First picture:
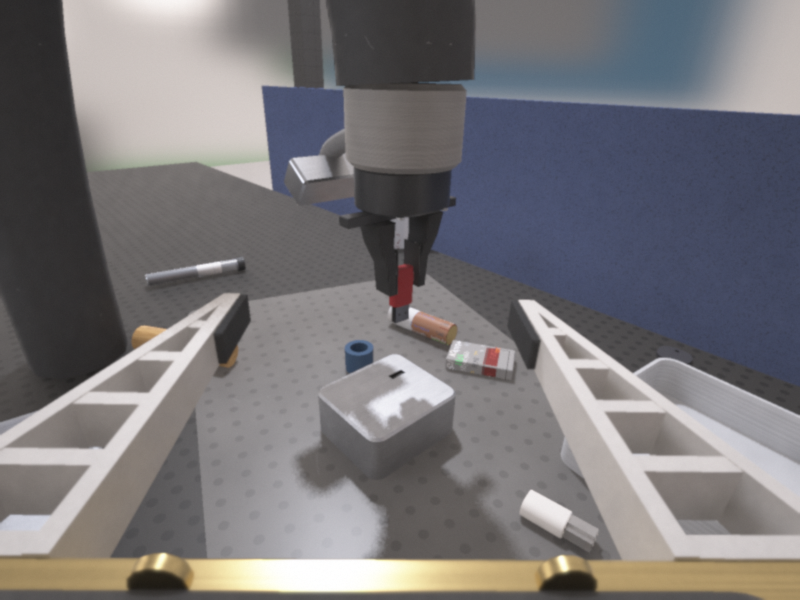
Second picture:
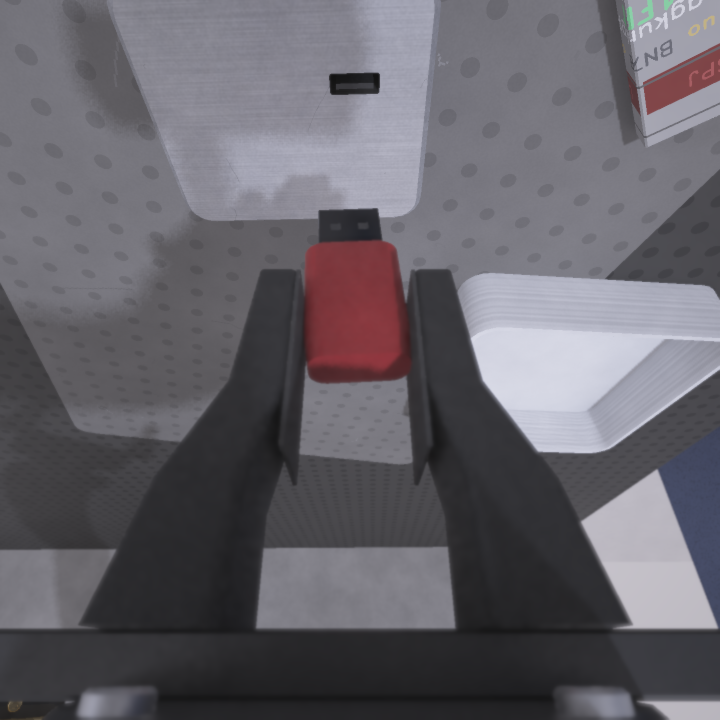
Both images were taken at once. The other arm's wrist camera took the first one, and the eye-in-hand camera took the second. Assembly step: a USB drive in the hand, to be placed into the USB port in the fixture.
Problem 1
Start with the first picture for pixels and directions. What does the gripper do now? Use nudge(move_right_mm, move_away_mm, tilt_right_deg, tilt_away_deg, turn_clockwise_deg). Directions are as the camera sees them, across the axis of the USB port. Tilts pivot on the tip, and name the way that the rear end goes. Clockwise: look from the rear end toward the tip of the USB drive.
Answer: nudge(-1.5, 3.6, 0, -4, -2)
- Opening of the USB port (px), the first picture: [396, 374]
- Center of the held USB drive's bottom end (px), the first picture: [400, 320]
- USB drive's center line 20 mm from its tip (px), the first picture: [401, 292]
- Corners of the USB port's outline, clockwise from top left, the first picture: [387, 376], [401, 369], [405, 372], [392, 379]
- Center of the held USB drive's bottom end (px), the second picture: [348, 217]
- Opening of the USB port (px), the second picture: [354, 83]
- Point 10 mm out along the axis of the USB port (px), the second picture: [354, 104]
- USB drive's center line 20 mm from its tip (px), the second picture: [353, 287]
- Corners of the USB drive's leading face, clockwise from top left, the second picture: [317, 209], [378, 207], [377, 225], [319, 227]
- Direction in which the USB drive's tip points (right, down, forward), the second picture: [-0.05, -0.79, 0.61]
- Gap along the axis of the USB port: 47 mm
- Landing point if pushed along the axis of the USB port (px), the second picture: [350, 98]
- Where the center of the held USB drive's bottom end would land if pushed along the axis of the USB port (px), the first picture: [398, 377]
